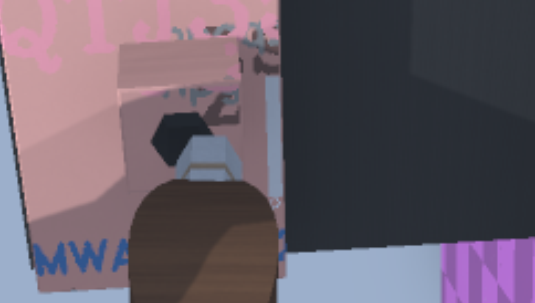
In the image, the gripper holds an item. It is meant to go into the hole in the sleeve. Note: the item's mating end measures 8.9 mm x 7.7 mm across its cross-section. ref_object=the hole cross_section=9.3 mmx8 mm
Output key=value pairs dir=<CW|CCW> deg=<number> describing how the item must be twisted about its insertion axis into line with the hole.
dir=CCW deg=3

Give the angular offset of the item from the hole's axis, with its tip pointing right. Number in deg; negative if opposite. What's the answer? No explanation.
3

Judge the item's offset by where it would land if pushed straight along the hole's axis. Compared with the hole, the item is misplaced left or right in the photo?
Right

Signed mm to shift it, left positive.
3.5 mm
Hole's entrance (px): (182, 139)
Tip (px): (209, 160)
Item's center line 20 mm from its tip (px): (206, 233)
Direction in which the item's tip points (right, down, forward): [0.02, -0.63, 0.77]
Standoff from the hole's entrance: 6.7 mm
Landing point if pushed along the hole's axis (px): (208, 139)
